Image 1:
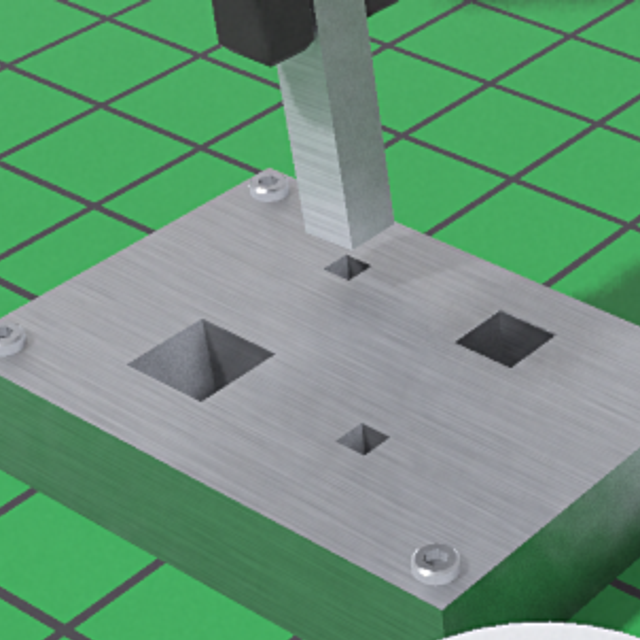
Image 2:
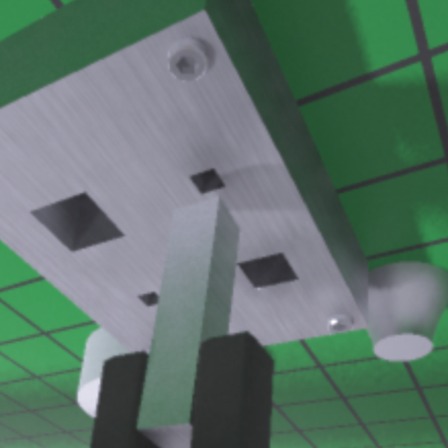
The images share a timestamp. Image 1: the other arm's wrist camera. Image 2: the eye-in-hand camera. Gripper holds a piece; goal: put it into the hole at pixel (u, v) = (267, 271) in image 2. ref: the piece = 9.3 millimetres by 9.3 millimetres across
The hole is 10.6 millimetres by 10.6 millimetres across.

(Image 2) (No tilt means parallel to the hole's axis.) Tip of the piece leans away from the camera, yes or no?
Yes

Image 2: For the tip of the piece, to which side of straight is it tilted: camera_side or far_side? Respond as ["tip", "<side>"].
["tip", "far_side"]

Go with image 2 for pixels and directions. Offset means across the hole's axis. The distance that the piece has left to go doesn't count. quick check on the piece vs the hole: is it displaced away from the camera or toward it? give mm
toward the camera, 25.8 mm

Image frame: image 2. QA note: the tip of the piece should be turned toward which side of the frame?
Left

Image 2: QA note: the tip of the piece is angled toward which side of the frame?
Right

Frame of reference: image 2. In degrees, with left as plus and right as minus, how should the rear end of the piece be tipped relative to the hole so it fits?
-2°

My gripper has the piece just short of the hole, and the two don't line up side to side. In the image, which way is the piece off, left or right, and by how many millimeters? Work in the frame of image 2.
Left, 13.0 mm
